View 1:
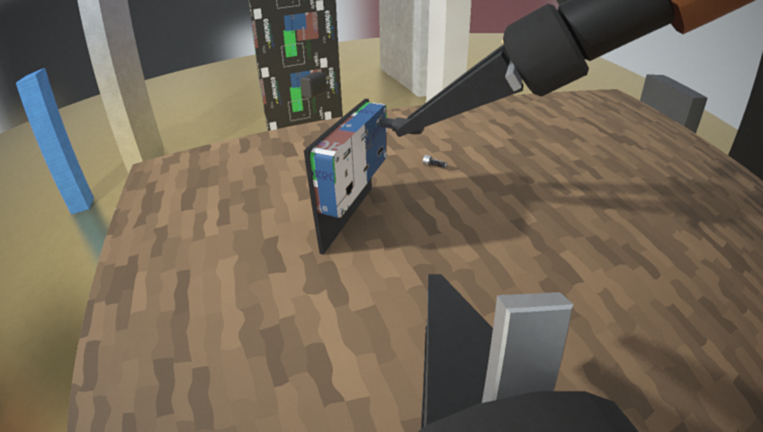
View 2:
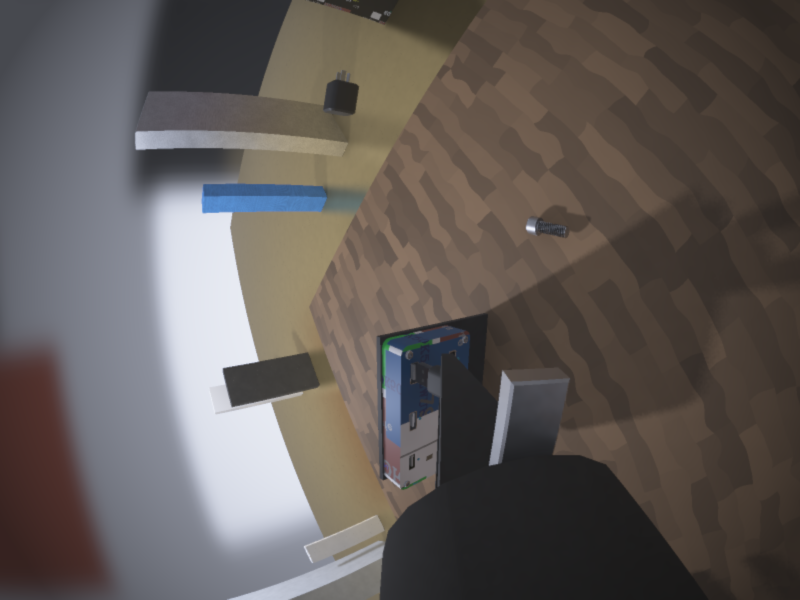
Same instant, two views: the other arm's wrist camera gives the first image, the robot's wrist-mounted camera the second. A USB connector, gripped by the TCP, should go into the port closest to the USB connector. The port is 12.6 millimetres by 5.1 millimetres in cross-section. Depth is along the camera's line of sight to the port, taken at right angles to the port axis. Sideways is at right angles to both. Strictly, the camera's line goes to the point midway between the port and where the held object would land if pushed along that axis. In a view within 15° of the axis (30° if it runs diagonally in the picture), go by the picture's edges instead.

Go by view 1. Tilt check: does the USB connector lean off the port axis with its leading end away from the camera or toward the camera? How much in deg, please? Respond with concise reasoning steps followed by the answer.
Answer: If it were straight, the USB connector would be seen about 70° from end-on
It's seen about 70° from end-on
Its rear end leans 70 - 70 = 0°
So: 0°
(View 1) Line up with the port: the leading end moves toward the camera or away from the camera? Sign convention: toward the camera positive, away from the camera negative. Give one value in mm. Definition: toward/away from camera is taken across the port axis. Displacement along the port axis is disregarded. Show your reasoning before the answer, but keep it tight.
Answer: View 1: leading end at (382, 122), port at (379, 120)
View 2: leading end at (419, 372), port at (414, 373)
Let g be the gap along the axis, d the offset away from view 1's camera, and s the offset downward in view 1
s ≈ 1.6 mm
In view 1 it looks 2.5 mm out along the axis: 0.94 g + 0.35 d = 2.5
In view 2 it looks -1.8 mm across the axis (down is positive): -0.99 d - 0.14 s = -1.8
Solving: g = 2.1 mm, d = 1.6 mm
So: 1.6
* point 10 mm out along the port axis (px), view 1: (390, 121)
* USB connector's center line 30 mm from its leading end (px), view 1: (414, 127)
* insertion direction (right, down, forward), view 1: [-0.93, -0.22, 0.30]
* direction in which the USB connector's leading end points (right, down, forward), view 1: [-0.93, -0.22, 0.30]
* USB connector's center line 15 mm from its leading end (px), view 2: (437, 380)
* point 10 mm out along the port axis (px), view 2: (425, 378)
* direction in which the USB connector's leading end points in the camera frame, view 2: [-0.61, -0.15, 0.78]
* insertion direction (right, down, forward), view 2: [-0.61, -0.15, 0.78]
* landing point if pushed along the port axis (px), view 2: (417, 371)
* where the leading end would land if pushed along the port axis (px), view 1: (379, 121)
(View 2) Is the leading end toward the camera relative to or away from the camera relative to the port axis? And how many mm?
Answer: away, 1.3 mm
